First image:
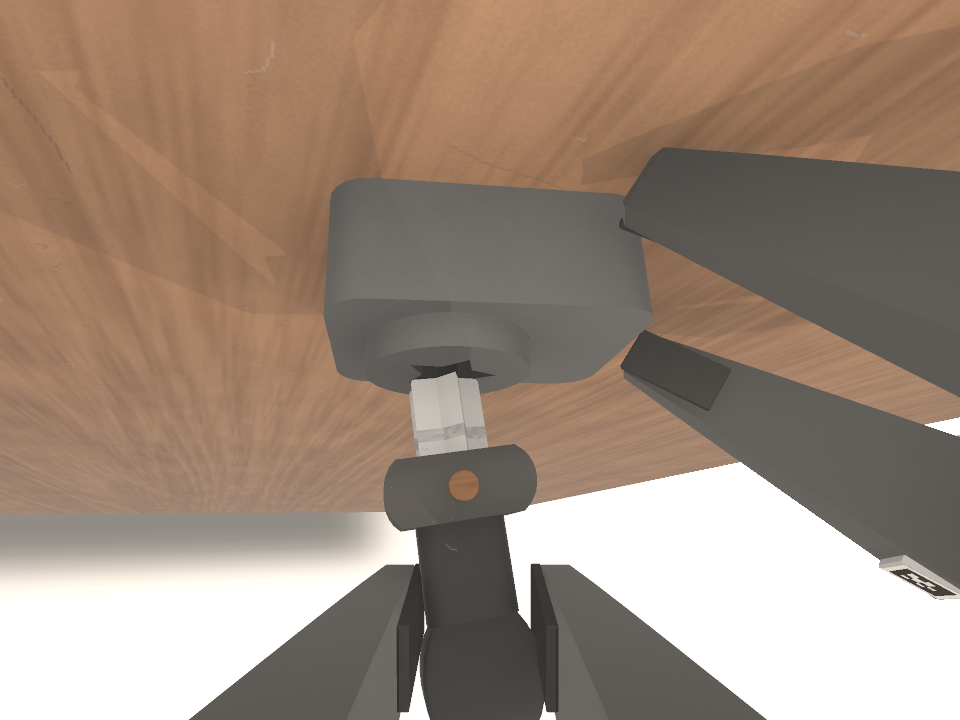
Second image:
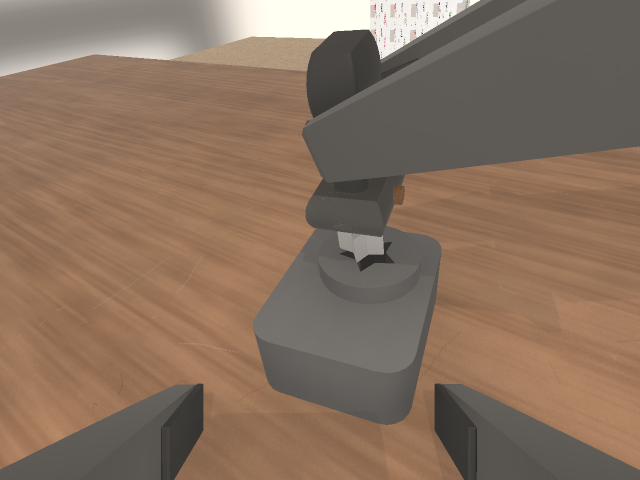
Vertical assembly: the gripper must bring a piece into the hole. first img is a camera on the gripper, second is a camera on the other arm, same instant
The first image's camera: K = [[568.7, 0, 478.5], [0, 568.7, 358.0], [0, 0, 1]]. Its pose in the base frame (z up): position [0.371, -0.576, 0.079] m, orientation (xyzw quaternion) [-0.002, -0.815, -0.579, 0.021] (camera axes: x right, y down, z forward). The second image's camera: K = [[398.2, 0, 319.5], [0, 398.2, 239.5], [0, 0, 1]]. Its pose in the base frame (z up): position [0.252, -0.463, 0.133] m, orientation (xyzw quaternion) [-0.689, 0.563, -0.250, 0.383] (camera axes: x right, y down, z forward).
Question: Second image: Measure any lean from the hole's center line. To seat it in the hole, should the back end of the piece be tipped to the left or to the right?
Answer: right
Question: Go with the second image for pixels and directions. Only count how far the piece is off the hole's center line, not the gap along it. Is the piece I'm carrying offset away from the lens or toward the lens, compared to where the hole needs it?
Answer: It's offset away from the lens.
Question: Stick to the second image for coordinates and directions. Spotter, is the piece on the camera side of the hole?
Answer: No
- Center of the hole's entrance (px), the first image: [448, 374]
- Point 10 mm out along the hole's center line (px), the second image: [368, 231]
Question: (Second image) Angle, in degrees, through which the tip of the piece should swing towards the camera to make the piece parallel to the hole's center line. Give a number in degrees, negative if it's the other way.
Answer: 6
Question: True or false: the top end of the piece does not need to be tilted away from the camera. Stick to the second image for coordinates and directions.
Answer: False
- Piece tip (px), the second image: [363, 246]
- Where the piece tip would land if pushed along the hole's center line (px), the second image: [363, 249]
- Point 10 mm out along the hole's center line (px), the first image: [449, 414]
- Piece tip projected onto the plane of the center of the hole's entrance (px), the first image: [440, 377]
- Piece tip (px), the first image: [440, 382]
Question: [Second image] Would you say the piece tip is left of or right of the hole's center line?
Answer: Left
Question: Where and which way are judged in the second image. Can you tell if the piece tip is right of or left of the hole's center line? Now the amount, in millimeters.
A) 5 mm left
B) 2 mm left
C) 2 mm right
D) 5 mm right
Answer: B
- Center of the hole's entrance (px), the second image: [369, 252]
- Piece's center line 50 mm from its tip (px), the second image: [351, 129]
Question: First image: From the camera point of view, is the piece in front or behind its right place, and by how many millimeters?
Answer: Behind, 2 mm
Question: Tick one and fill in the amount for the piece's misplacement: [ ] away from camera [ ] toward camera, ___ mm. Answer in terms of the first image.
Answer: Away from camera, 2 mm
